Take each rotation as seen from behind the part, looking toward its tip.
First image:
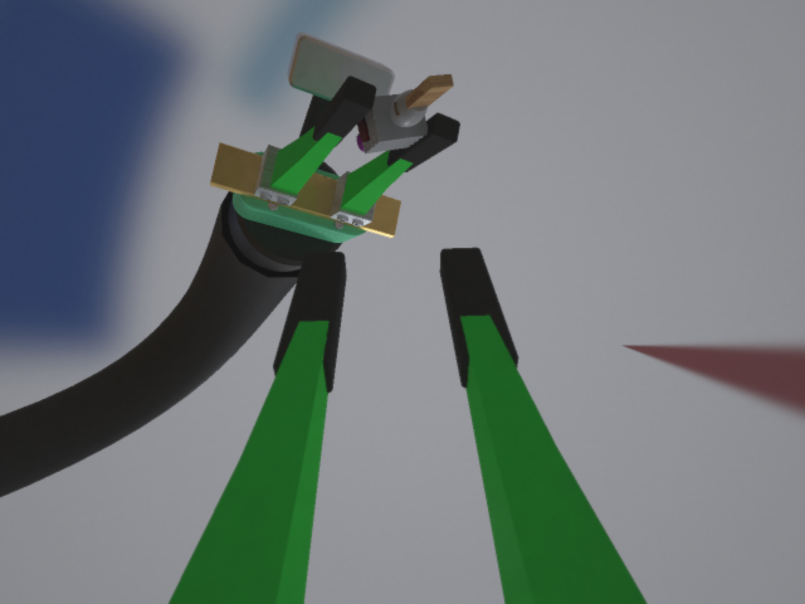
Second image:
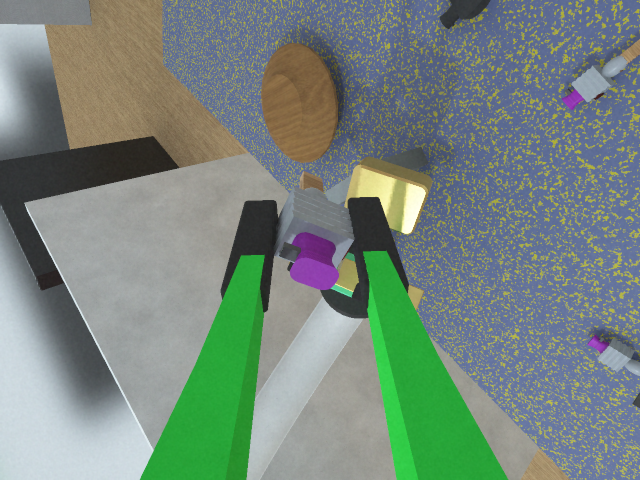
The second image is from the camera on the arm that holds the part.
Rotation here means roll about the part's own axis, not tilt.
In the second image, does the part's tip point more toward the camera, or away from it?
Away

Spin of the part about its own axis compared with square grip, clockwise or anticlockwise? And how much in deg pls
Clockwise, 27 degrees
